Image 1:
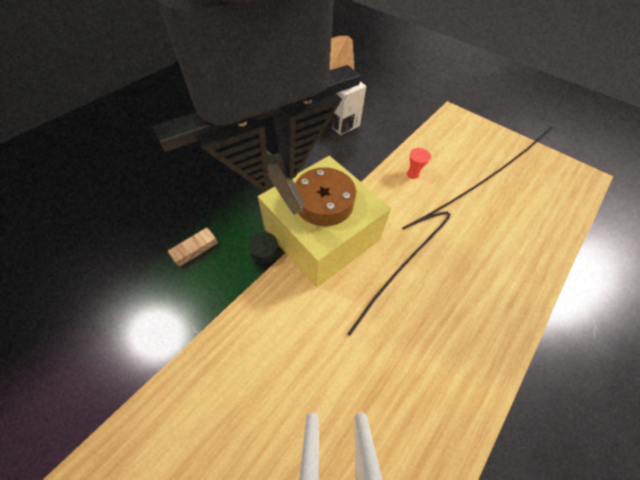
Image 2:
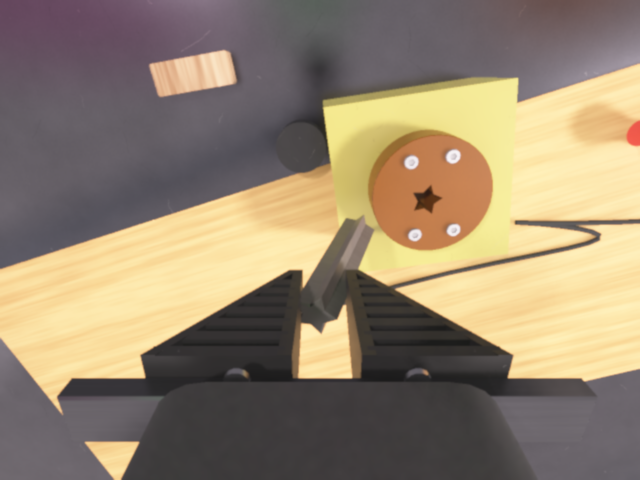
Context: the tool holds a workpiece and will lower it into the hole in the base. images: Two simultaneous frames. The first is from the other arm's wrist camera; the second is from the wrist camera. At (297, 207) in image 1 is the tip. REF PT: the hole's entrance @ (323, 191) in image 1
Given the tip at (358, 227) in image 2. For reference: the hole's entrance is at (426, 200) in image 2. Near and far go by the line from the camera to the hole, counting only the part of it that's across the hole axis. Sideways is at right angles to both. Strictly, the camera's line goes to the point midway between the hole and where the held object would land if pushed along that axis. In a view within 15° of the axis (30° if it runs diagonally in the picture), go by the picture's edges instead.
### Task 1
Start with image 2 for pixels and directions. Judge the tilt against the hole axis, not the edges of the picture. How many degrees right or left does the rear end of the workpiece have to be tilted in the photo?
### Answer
16° right.

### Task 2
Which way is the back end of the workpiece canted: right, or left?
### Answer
It's canted left.

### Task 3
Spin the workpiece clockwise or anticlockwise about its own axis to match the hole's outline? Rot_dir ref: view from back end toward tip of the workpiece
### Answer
Anticlockwise

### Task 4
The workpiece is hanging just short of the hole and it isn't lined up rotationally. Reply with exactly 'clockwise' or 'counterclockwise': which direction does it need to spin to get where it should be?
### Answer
counterclockwise
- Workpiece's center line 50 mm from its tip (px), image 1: (276, 171)
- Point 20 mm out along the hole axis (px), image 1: (324, 174)
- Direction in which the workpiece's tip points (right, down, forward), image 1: [0.19, 0.35, 0.92]
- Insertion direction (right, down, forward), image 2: [0.00, -0.40, 0.92]
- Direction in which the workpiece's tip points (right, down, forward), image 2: [0.29, -0.43, 0.85]
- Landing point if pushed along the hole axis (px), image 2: (357, 220)
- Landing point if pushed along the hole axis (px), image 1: (297, 214)

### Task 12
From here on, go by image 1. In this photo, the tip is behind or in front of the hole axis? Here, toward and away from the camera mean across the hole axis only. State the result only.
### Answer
In front

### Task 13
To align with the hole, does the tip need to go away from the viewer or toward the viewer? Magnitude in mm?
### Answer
Away, 23.6 mm
